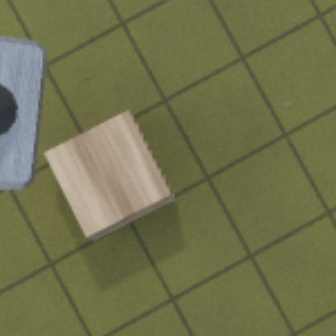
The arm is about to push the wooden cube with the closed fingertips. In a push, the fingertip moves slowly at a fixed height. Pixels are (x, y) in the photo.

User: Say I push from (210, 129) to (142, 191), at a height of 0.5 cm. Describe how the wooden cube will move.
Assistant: It slides, and turns clockwise by about 35° (seen from above).
